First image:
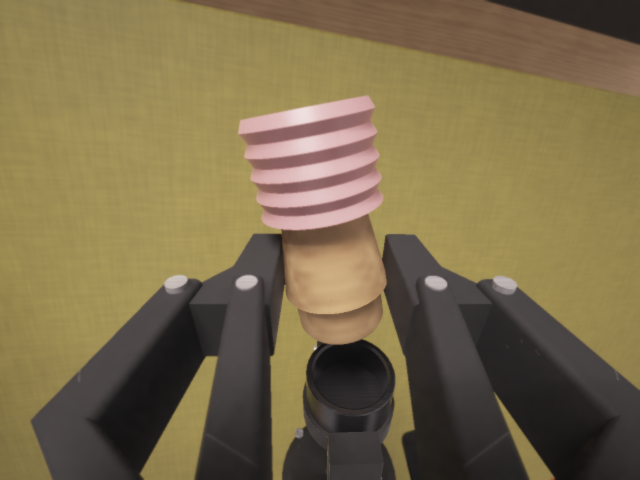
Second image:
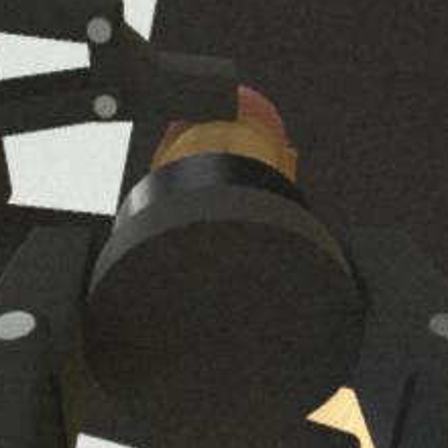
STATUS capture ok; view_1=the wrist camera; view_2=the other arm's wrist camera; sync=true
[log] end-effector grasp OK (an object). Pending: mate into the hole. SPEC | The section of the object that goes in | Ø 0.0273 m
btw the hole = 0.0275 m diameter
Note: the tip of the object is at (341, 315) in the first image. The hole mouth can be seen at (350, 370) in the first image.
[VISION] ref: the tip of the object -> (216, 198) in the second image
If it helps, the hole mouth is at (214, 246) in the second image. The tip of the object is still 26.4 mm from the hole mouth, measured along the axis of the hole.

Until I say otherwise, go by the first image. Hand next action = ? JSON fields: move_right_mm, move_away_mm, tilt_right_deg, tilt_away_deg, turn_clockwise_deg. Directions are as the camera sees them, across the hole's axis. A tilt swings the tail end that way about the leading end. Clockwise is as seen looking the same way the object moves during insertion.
{"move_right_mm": 4.6, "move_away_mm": -1.1, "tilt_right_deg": 11, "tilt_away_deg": -4, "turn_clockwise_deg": 0}

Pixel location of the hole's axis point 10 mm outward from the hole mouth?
(352, 352)

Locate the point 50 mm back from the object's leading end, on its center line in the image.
(314, 166)

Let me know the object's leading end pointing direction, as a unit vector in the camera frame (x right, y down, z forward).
[0.17, 0.90, 0.41]

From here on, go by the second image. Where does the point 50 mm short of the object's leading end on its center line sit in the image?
(226, 149)

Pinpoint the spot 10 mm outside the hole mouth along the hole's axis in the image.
(211, 217)

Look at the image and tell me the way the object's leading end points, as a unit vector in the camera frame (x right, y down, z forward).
[-0.11, 0.31, -0.94]

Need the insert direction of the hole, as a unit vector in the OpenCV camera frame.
[0.00, 0.48, -0.88]

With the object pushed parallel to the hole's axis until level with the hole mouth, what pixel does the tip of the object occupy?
(224, 268)

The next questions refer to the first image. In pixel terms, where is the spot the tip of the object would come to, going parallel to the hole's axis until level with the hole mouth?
(338, 366)
